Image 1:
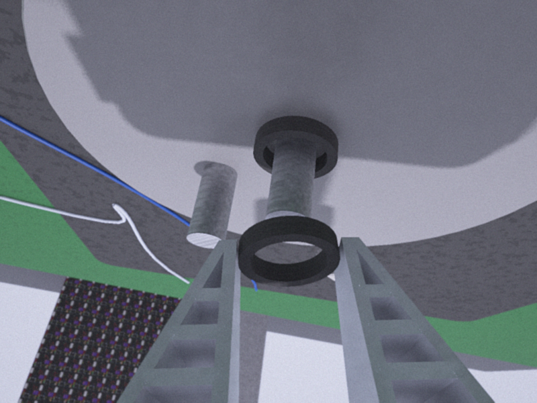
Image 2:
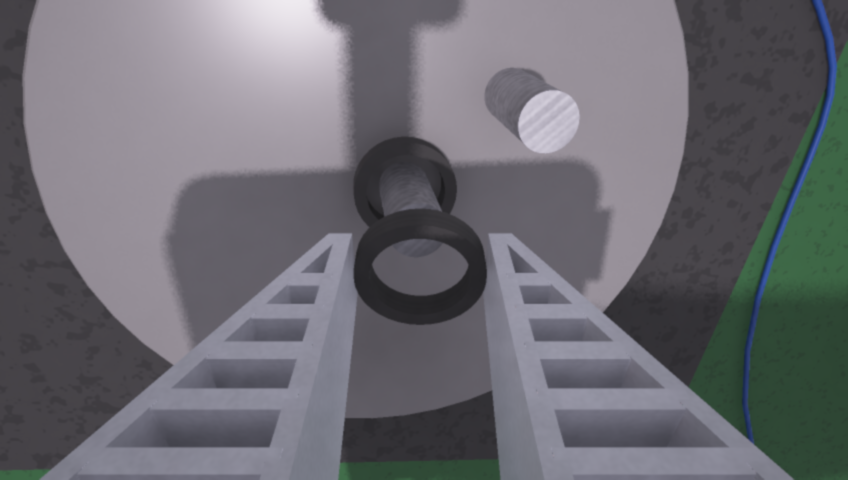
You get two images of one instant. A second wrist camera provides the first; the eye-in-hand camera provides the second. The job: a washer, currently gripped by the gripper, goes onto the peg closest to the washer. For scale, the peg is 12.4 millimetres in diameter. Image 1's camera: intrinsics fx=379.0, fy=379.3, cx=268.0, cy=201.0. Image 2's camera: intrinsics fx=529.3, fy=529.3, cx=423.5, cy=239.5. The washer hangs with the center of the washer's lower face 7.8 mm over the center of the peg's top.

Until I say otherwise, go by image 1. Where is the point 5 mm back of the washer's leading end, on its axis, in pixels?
[288, 261]
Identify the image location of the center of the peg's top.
[287, 221]
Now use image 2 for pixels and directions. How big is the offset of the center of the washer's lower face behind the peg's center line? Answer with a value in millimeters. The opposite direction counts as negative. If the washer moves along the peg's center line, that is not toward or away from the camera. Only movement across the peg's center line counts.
2.4
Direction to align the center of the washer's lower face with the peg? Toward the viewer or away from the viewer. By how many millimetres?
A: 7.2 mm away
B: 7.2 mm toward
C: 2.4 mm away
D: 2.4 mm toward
D
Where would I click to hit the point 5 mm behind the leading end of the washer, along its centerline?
[420, 277]
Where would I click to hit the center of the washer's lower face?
[420, 260]
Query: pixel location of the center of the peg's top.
[418, 231]
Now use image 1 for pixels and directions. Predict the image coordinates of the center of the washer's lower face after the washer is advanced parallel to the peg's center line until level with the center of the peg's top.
[290, 217]
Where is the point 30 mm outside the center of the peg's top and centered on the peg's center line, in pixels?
[275, 336]
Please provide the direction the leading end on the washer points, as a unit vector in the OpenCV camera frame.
[-0.02, -0.77, 0.64]
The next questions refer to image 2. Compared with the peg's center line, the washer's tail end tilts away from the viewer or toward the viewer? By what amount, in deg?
8.8 deg away
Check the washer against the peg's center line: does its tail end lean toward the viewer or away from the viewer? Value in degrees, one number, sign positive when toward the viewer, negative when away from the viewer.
-8.8
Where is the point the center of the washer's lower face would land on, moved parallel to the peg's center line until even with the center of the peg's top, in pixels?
[415, 242]
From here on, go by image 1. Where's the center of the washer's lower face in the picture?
[287, 244]
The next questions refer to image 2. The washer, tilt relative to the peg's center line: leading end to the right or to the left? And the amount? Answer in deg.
10.8 deg right
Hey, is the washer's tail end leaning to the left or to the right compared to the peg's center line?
Left
